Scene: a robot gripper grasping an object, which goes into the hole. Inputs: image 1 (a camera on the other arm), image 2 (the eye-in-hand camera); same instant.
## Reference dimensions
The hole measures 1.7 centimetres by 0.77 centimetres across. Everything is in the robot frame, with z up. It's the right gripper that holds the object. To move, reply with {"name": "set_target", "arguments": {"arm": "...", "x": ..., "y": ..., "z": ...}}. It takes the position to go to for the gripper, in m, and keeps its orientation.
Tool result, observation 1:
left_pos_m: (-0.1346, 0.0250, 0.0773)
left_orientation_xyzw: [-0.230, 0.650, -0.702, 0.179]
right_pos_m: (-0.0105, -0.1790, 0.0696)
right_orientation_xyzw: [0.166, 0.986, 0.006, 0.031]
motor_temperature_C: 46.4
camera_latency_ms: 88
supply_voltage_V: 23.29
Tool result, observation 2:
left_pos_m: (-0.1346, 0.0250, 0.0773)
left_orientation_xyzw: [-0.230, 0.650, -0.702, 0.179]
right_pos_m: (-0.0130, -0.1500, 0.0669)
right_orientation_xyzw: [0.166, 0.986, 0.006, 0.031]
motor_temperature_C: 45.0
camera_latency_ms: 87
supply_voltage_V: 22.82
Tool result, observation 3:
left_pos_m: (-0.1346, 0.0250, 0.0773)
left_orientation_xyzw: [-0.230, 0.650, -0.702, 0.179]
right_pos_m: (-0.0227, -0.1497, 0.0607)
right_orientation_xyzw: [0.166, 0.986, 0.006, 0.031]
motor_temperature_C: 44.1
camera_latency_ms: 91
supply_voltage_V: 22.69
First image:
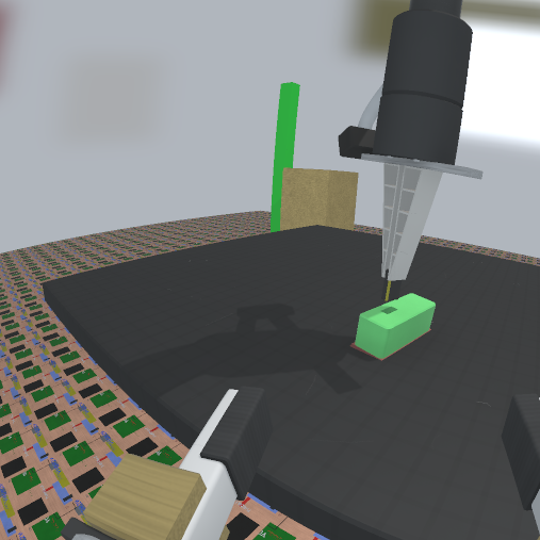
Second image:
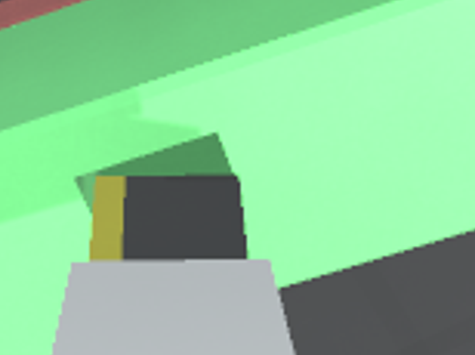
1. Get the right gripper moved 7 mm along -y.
{"name": "set_target", "arguments": {"arm": "right", "x": -0.0227, "y": -0.1567, "z": 0.0607}}
